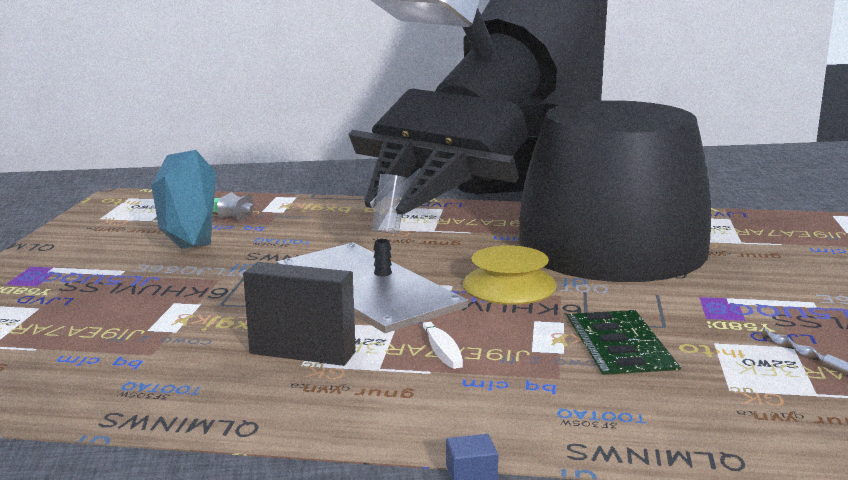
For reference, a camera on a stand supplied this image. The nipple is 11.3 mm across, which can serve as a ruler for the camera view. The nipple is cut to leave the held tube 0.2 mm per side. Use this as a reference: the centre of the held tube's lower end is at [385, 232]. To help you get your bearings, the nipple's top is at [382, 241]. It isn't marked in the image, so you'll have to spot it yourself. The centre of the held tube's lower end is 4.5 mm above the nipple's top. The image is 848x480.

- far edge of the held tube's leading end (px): [383, 232]
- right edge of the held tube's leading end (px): [398, 234]
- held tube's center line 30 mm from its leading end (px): [392, 184]
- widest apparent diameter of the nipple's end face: 14 px
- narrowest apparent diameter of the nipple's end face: 5 px
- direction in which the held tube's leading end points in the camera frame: [-0.16, 0.99, -0.05]
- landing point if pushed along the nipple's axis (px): [385, 239]
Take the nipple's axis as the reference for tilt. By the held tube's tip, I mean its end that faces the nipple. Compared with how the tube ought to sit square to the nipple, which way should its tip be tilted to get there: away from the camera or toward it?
Away from the camera
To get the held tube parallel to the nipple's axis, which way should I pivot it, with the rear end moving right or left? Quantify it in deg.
left, 11 deg
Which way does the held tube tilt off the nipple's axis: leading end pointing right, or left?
left
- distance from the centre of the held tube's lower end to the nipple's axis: 4.0 mm
